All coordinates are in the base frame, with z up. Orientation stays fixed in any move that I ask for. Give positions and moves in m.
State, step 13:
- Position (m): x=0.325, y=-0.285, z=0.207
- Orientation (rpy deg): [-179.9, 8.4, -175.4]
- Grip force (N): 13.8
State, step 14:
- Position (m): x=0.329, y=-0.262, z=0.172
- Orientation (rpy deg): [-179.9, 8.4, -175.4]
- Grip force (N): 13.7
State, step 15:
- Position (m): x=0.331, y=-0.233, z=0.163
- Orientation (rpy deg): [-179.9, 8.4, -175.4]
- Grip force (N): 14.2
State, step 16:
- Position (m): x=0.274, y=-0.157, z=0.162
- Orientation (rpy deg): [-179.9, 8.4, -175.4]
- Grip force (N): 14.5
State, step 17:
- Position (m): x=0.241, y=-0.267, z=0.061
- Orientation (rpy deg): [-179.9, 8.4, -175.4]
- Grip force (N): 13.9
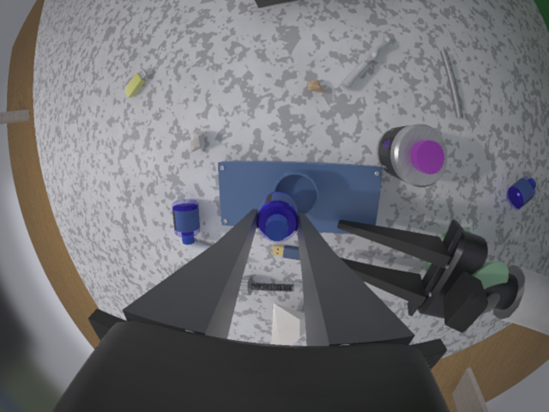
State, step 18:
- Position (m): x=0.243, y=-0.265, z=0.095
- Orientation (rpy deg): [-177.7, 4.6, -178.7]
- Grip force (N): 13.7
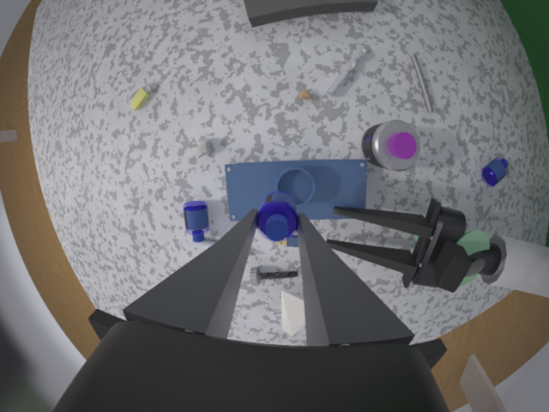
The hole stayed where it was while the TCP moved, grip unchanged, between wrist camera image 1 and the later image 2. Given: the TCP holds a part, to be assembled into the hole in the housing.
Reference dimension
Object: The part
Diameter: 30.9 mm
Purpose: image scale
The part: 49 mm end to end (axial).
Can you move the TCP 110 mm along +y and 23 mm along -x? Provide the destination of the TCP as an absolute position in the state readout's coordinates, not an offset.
x=0.220, y=-0.155, z=0.095
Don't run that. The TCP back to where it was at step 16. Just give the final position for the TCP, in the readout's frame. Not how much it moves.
x=0.274, y=-0.157, z=0.162
